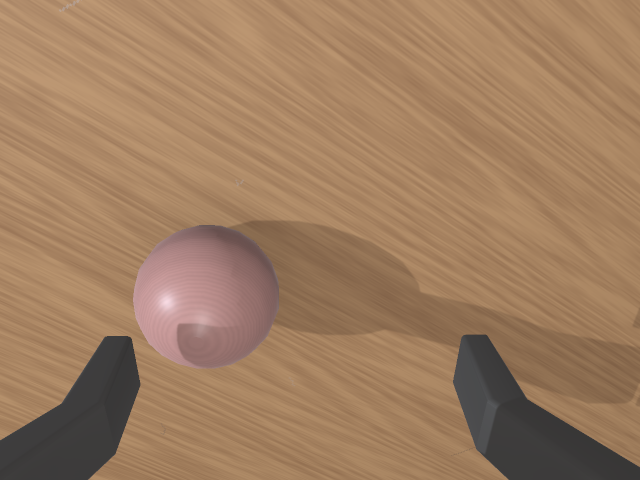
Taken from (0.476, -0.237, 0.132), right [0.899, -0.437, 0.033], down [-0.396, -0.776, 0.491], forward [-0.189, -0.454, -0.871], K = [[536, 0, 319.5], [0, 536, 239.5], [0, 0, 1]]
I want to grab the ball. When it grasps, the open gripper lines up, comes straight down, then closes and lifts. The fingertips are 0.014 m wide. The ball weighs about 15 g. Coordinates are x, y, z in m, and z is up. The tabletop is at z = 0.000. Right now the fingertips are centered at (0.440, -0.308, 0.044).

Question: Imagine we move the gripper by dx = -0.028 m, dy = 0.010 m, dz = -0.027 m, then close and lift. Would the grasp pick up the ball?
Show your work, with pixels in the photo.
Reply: Open fingertips: (50, 303) and (316, 303)
Their height above the table: 0.017 m
Way in: clear.
The fingers overlap it by 0.019 m from their tips.
Width at the pads: 0.035 m
Once gripped, the pads press on it head-on.
Weight: about 15 g
Center of mass: (208, 295), 0.003 m horizontally from the middle of where it's gripped
The pads can hold that.
Answer: Yes
